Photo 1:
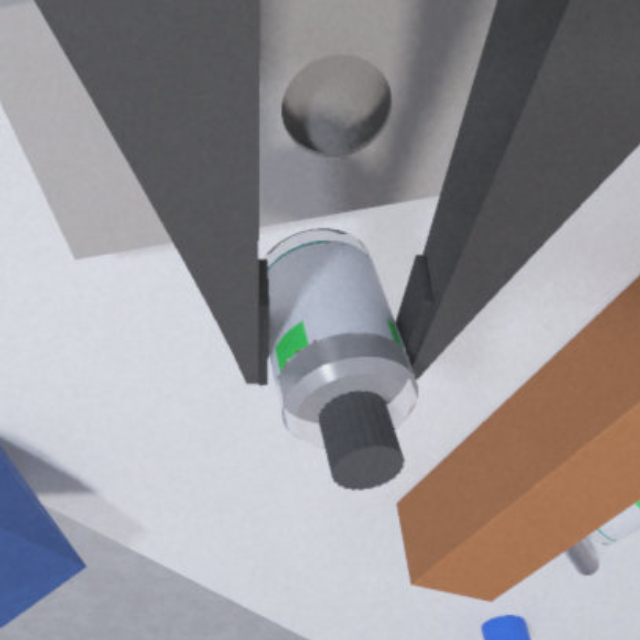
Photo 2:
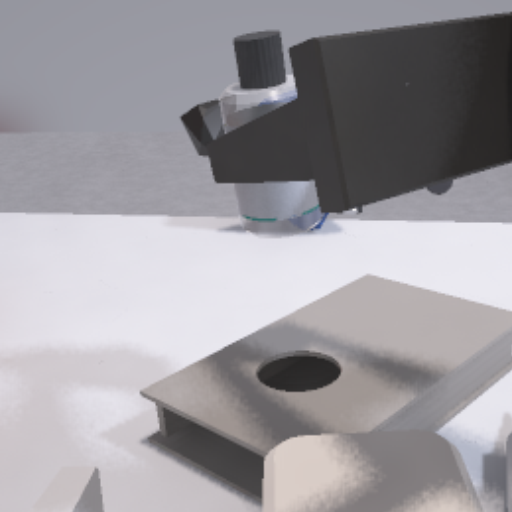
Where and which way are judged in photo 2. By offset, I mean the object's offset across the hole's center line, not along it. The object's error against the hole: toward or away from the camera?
Away
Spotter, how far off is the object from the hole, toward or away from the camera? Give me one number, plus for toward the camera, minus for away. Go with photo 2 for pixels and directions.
-16.8 mm
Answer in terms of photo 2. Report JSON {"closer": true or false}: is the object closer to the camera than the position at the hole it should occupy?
{"closer": false}
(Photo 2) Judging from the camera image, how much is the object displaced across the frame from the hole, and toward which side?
2.4 mm toward the left
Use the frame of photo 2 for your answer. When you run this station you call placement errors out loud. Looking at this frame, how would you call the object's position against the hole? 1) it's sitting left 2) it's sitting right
1
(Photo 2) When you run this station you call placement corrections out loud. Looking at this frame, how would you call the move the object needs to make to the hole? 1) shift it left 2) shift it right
2
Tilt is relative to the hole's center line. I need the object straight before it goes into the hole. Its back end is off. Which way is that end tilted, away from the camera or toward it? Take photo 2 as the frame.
Toward the camera.
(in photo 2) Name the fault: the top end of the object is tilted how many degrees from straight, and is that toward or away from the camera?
3 degrees toward the camera
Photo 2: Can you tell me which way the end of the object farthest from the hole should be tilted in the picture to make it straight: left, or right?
Right
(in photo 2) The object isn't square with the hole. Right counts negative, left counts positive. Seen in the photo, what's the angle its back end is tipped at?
5°
